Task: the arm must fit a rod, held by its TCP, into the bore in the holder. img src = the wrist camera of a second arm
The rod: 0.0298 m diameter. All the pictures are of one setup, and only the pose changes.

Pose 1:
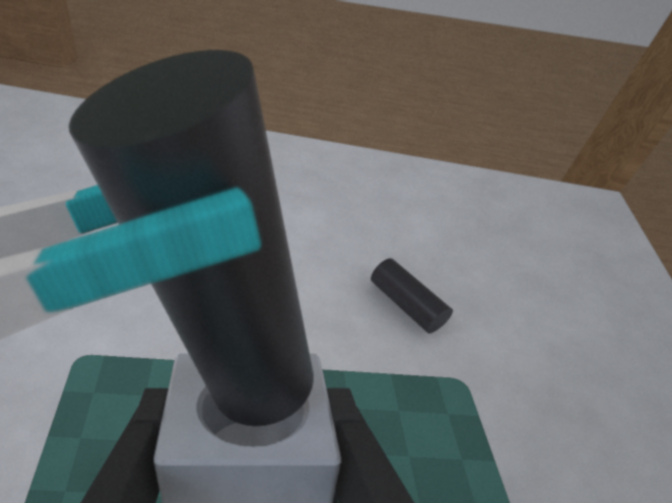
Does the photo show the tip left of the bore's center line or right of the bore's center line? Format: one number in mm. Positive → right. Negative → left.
2.5

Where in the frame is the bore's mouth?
[252, 404]

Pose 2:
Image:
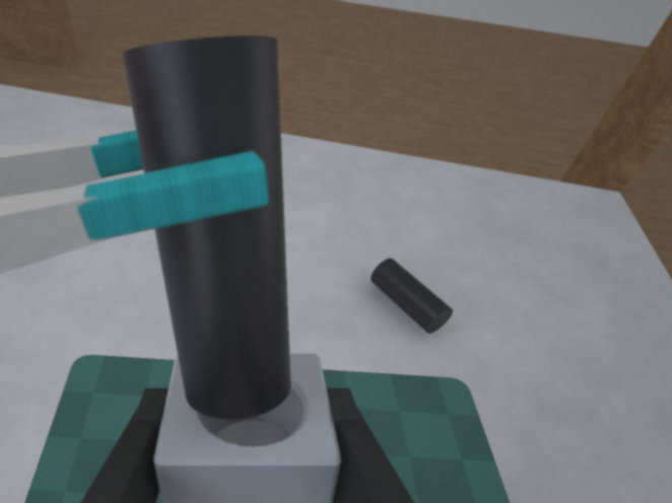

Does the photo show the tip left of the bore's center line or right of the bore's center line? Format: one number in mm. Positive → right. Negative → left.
-4.2

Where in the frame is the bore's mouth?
[252, 404]

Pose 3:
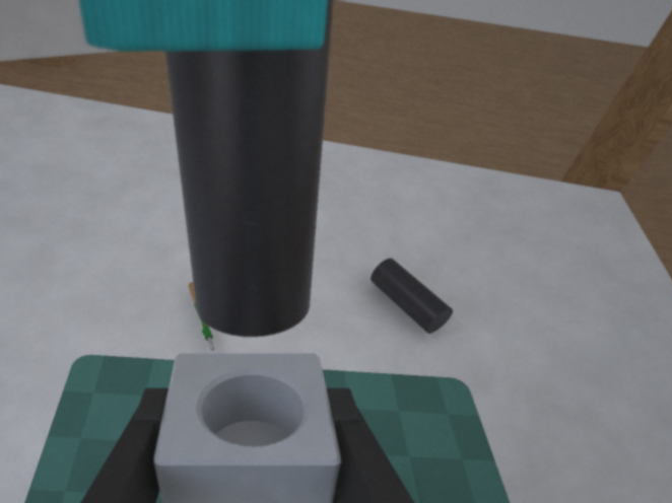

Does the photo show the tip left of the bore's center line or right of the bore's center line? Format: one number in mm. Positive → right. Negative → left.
-0.3

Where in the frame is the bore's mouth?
[252, 404]

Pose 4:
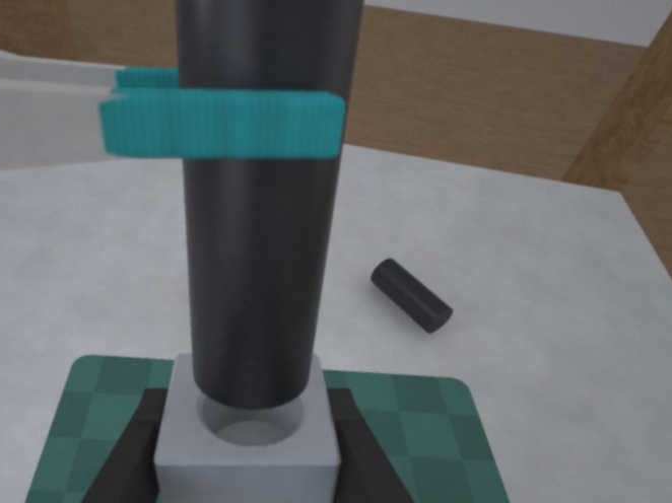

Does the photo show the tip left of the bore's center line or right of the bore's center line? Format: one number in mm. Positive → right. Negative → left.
-0.5

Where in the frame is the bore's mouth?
[252, 404]

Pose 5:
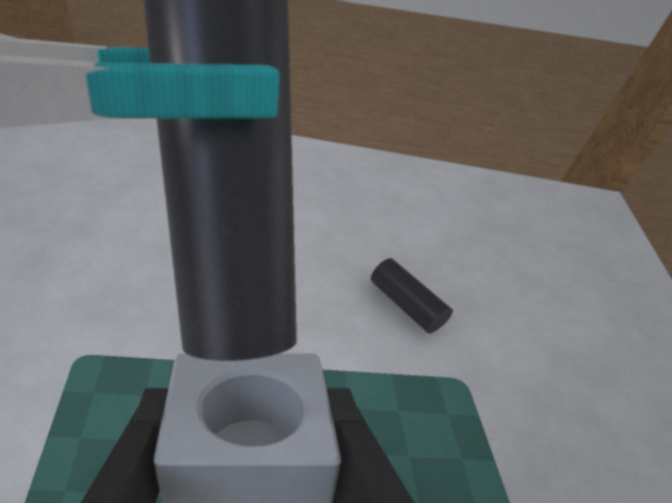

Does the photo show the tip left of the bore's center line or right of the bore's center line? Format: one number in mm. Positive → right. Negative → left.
-3.6

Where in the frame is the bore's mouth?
[252, 404]

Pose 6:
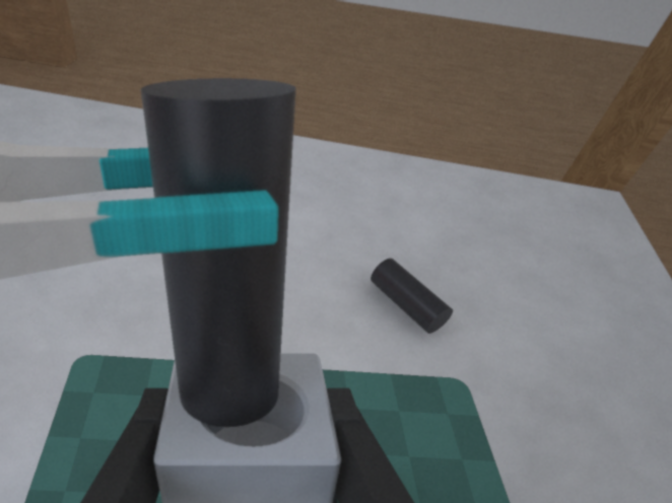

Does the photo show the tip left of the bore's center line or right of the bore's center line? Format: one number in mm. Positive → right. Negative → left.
-7.0

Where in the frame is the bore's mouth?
[252, 404]

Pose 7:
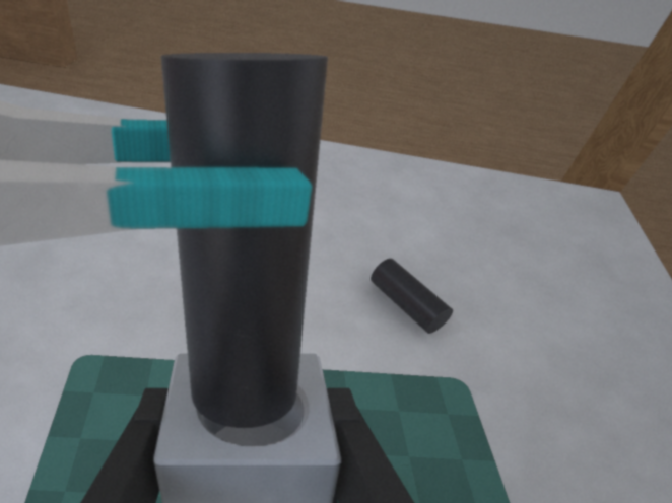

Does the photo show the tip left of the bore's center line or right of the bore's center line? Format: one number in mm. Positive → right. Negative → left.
-2.5

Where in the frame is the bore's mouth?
[252, 404]
